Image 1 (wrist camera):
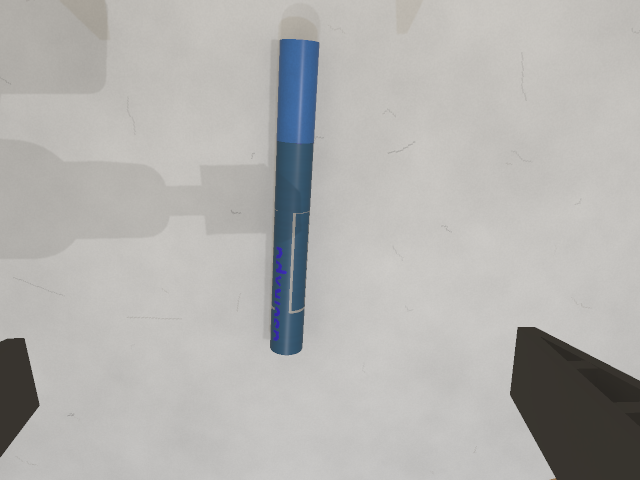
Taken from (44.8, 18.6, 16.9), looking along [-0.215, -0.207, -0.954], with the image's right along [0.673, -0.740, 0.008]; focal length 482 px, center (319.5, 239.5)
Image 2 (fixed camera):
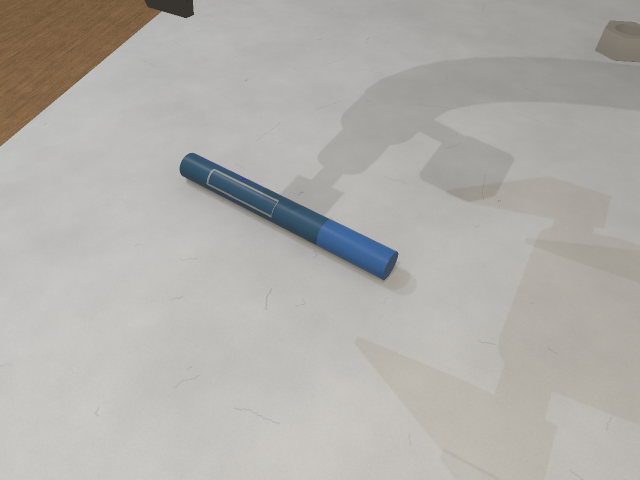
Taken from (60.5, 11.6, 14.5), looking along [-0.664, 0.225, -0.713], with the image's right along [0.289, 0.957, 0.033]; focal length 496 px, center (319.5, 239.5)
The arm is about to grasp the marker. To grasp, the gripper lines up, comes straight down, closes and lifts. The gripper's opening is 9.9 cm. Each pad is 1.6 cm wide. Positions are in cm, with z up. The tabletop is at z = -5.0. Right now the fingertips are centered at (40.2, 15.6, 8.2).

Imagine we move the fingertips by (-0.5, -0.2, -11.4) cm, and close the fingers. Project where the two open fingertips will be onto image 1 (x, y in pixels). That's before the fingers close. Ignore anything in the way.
(177, 236) and (404, 231)

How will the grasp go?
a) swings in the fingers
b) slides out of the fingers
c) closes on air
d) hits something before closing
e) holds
c
